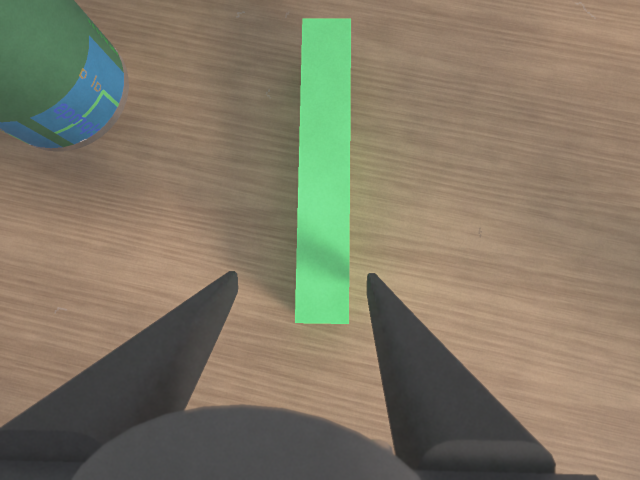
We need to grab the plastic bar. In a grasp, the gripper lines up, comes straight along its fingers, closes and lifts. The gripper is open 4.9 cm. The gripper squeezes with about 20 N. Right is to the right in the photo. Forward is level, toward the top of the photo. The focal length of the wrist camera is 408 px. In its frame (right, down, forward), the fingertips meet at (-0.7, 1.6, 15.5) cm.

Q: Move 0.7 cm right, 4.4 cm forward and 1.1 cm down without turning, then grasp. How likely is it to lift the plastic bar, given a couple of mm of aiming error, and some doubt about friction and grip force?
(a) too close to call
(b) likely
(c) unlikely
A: b

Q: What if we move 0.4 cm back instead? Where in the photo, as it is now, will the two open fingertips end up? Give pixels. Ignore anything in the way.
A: (238, 292) and (368, 293)

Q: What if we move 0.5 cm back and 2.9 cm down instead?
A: (251, 295) and (360, 296)

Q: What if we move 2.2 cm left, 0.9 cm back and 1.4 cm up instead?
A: (166, 304) and (307, 307)
